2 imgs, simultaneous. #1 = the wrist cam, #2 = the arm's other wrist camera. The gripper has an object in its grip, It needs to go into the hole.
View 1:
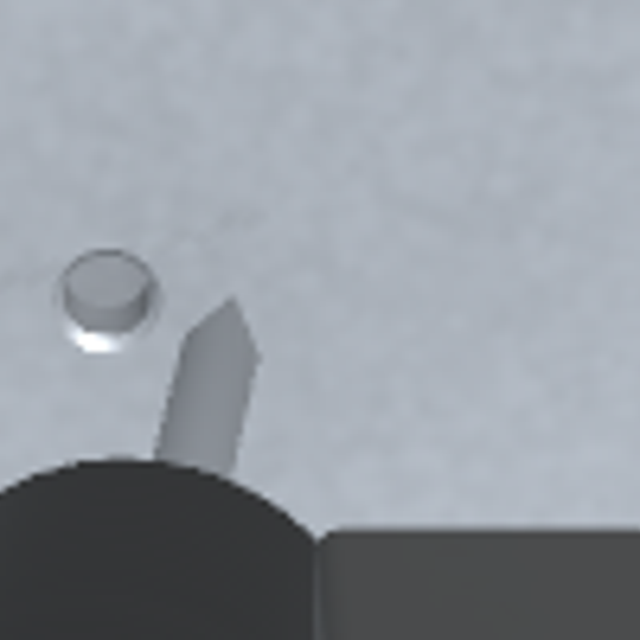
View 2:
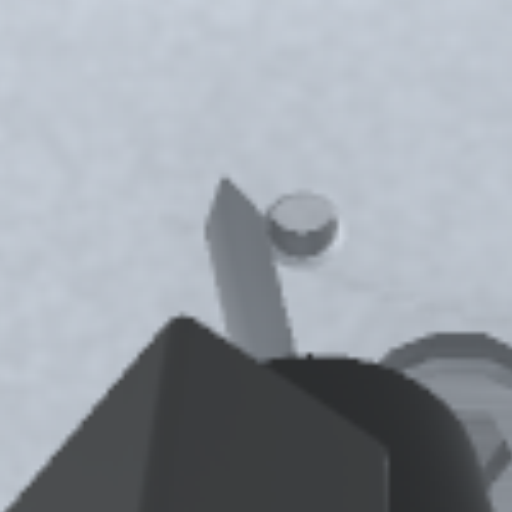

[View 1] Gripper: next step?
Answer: Tilt the object's tail end 8 deg right, pivoting on its tip. Shift the object 3.2 mm left. Then guide it straight in.
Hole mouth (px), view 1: (107, 301)
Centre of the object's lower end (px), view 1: (232, 303)
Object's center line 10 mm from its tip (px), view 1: (185, 493)
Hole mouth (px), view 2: (302, 231)
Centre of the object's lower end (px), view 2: (224, 181)
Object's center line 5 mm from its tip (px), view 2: (243, 263)
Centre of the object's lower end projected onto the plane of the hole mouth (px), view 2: (224, 178)
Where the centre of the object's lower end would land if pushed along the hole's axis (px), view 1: (231, 300)
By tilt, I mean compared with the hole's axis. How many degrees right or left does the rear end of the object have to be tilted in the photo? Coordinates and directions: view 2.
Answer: 7° left.
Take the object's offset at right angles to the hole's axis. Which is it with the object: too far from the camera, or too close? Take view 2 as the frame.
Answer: Too close to the camera, 1.9 mm.
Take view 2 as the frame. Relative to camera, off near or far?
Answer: Near
